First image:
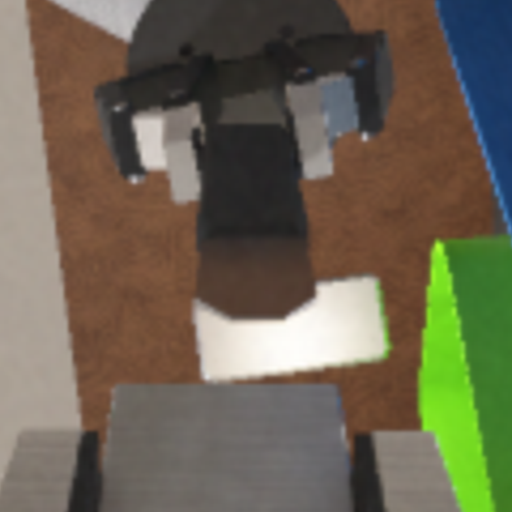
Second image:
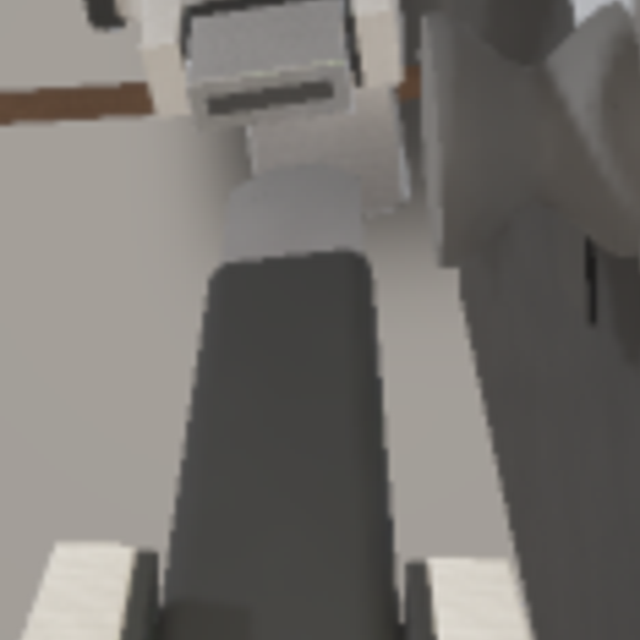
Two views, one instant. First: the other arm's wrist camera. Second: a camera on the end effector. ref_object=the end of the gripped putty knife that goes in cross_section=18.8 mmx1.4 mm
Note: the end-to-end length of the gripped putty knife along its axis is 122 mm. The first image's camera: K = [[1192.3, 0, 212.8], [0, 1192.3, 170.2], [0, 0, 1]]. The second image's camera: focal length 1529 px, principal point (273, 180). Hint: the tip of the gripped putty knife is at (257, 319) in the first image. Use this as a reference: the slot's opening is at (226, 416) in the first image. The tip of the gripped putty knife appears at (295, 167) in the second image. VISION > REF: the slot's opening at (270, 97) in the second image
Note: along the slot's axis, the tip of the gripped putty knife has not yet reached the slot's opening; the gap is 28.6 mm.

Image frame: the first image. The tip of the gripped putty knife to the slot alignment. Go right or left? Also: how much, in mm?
Left, 4.5 mm

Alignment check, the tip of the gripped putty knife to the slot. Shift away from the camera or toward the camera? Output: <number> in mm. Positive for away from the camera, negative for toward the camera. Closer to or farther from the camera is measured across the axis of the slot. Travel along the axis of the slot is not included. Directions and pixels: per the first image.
-3.5

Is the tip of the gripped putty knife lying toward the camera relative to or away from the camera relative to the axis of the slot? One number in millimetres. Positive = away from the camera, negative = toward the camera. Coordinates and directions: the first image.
3.5

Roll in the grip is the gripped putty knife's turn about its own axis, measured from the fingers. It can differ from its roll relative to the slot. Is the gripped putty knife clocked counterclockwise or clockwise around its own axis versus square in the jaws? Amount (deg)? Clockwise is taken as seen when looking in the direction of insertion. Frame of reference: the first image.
Counterclockwise, 10°

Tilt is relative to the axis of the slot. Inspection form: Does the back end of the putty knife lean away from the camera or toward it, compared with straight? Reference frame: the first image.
The back end leans 10° away from the camera.

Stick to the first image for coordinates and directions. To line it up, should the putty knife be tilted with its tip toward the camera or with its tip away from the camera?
Tilt it 10° with its tip away from the camera.
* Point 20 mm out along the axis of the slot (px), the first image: (226, 330)
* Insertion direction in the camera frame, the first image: [-0.01, 0.40, -0.92]
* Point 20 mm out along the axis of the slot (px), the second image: (269, 160)
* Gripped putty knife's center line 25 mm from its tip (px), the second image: (293, 236)
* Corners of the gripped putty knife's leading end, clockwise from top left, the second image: (268, 168), (322, 162), (323, 166), (268, 173)
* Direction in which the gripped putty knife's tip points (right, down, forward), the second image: [0.03, -0.38, 0.93]
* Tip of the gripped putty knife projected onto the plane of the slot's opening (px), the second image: (293, 76)
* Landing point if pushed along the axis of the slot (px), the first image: (263, 438)
